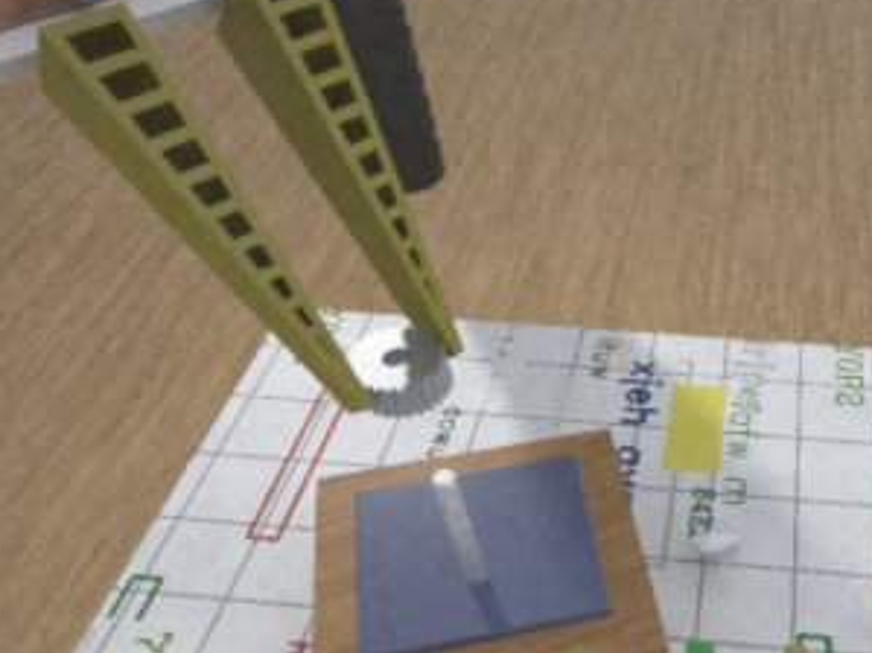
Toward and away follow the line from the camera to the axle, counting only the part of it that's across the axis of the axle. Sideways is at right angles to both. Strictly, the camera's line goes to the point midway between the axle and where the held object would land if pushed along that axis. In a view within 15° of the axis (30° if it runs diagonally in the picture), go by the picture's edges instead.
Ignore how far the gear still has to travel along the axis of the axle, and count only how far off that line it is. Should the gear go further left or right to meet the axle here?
right
